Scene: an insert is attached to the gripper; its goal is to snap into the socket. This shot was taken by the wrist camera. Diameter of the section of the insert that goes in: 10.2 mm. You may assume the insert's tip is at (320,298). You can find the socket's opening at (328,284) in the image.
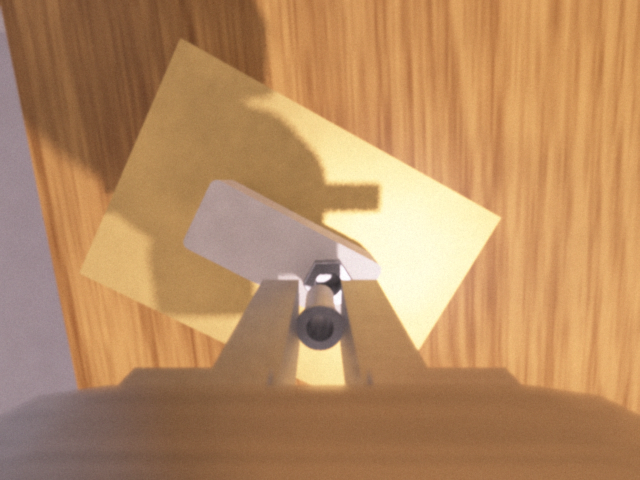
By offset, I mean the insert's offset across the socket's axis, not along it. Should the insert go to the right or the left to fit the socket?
It should go to the right.
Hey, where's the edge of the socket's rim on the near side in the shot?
(327,271)
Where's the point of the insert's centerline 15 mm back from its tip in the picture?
(320,313)
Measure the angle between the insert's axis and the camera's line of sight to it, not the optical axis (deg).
19°
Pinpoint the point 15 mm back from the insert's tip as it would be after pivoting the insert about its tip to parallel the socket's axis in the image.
(320,313)
